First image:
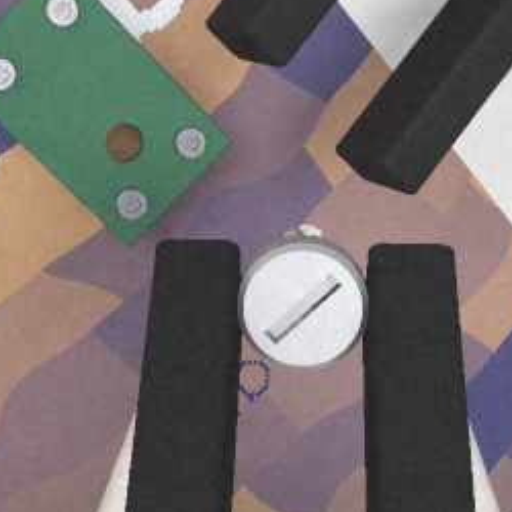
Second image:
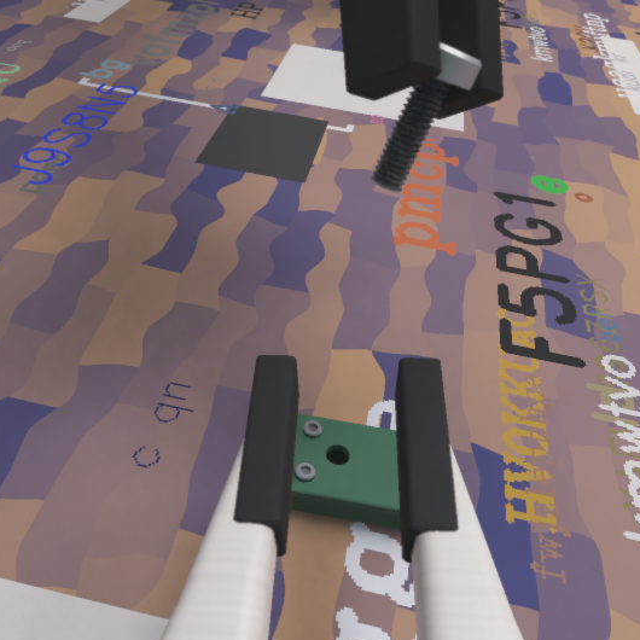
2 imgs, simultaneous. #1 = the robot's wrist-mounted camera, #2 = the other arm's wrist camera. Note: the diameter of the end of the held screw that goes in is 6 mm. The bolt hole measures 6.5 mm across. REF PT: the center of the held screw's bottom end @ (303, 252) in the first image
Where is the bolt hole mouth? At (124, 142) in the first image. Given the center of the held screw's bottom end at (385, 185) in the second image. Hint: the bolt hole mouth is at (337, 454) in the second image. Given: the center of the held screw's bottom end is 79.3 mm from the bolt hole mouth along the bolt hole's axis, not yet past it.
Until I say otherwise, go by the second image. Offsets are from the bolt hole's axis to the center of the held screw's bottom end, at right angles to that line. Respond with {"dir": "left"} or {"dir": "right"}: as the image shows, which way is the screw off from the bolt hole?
{"dir": "left"}

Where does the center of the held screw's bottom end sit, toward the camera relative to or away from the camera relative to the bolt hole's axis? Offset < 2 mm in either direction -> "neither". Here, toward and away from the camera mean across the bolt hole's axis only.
neither

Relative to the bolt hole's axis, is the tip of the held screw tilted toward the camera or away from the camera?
Toward

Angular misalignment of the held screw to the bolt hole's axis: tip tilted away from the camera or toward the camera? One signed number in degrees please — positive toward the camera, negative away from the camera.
16

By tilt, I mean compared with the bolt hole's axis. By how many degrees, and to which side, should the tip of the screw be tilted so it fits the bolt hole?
13° to the right

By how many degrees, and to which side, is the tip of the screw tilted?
13° to the left
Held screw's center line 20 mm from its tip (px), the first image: (302, 301)
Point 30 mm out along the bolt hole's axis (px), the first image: (170, 167)
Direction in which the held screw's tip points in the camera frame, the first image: [0.08, -0.21, 0.97]
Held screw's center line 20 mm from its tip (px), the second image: (441, 64)
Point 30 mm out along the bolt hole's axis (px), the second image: (355, 380)
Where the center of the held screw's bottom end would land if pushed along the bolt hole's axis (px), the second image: (328, 451)
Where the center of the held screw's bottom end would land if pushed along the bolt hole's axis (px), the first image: (133, 155)

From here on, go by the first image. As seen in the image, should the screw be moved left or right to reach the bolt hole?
Left
